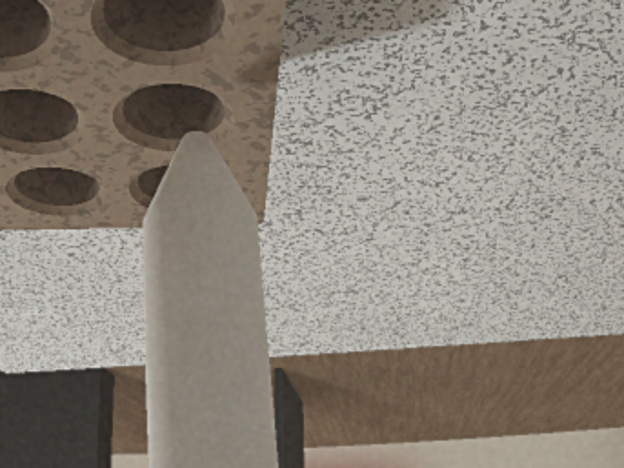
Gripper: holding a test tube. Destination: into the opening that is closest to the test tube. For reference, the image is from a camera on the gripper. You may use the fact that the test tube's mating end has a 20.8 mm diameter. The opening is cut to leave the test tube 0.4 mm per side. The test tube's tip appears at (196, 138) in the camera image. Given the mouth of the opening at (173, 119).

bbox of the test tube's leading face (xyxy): [182, 130, 209, 146]
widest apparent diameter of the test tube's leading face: 27 px
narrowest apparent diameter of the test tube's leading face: 15 px
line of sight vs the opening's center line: 56°
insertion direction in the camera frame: [-0.01, -0.96, 0.30]
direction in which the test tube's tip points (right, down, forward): [-0.07, -0.94, 0.33]

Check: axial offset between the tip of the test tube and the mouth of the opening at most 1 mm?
no
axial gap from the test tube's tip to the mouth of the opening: 10.5 mm
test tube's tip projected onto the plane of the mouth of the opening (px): (197, 94)
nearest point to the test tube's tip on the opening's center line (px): (171, 162)

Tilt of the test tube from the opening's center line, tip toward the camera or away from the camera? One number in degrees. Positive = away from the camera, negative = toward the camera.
2

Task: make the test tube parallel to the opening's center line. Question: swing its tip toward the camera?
yes

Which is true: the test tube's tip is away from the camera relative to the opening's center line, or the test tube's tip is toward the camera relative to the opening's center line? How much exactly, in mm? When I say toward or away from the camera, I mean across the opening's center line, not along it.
toward, 9.4 mm

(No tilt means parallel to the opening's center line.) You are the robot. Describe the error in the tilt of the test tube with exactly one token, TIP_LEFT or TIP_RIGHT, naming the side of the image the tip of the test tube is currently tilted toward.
TIP_LEFT

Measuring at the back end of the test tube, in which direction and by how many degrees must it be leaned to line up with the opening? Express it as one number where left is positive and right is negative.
+3°
